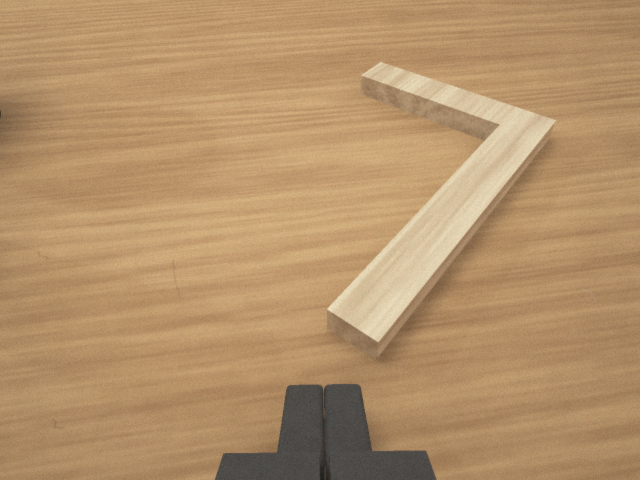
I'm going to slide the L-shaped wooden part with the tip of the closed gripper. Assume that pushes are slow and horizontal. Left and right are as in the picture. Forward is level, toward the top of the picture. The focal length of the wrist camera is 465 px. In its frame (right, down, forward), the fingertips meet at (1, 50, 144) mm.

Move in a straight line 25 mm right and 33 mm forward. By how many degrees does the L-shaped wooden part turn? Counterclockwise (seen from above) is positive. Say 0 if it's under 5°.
0

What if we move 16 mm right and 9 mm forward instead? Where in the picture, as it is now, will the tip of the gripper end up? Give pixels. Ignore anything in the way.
(373, 372)
